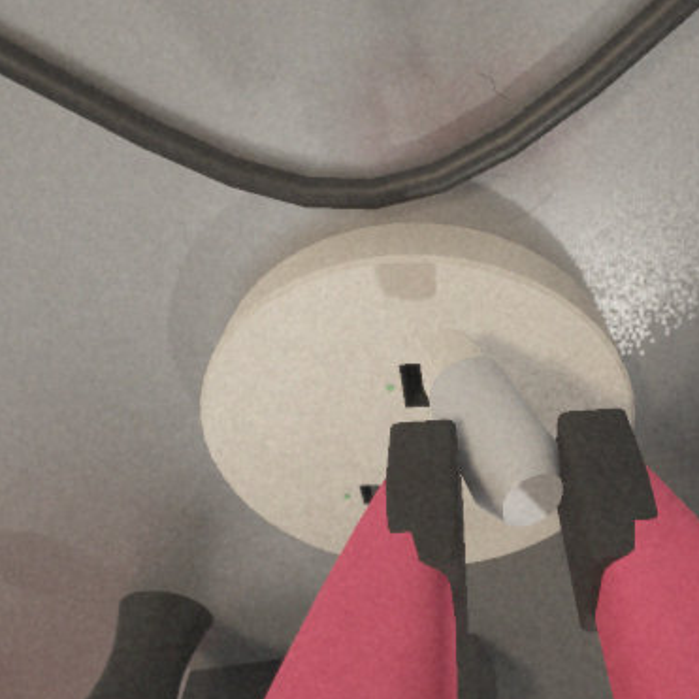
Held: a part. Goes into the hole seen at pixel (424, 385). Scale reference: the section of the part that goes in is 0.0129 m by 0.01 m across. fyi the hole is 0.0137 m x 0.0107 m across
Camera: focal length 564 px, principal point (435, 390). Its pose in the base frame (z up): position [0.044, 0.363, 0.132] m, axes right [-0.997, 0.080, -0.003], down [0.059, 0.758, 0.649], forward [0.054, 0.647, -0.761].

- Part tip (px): (443, 355)
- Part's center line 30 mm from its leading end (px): (505, 456)
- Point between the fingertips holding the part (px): (506, 456)
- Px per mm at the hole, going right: 4.2
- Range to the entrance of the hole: 13.5 cm
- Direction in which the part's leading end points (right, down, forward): [-0.32, -0.58, 0.74]
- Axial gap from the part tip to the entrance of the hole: 12.9 mm
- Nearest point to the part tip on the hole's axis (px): (423, 422)
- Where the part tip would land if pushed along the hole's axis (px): (443, 320)
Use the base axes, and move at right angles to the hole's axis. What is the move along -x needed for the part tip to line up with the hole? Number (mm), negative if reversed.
-5.8
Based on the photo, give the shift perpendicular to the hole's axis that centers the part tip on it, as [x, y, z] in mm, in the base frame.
[5.8, 18.2, 0.0]
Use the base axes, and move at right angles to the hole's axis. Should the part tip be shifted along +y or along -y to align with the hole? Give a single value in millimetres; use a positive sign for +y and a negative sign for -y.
+18.2
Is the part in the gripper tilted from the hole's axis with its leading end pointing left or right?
Left
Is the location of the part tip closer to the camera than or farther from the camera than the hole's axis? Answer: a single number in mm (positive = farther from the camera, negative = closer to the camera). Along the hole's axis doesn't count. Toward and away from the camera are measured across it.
-18.6
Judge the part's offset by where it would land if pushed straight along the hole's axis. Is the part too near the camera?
Yes
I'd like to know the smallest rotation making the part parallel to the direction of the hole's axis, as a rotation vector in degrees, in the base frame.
[-1, 19, 0]
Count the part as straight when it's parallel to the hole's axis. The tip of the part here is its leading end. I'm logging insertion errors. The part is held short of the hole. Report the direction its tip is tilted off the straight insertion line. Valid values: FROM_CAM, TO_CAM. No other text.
FROM_CAM
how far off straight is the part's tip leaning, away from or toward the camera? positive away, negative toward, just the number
+3°
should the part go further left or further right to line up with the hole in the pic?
further left
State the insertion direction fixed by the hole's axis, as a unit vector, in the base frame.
[0.00, 0.00, -1.00]
